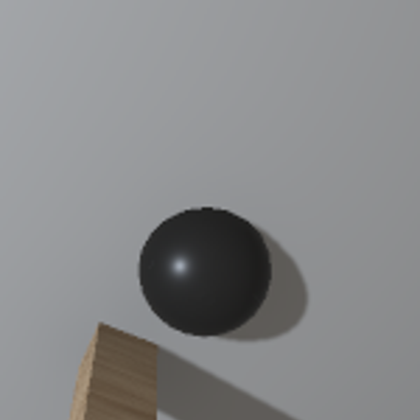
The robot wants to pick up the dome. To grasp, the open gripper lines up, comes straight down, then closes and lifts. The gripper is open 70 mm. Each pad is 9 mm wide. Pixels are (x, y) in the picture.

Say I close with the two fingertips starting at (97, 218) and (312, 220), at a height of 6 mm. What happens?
It slips out as the fingers close.
